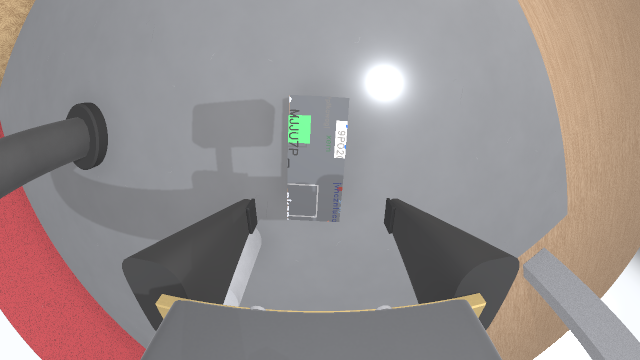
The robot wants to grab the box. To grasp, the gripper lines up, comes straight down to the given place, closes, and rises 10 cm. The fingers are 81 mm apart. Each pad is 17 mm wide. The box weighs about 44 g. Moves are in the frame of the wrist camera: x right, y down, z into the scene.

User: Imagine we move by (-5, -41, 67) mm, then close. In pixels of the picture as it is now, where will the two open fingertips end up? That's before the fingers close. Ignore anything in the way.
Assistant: (270, 155) and (360, 155)

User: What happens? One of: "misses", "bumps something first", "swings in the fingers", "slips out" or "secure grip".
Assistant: secure grip

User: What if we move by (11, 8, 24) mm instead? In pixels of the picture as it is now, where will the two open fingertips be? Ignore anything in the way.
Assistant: (279, 217) and (389, 216)

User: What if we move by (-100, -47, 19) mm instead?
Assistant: (150, 147) and (237, 142)

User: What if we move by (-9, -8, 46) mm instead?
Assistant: (259, 194) and (359, 194)

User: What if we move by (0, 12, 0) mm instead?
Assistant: (257, 229) and (385, 228)
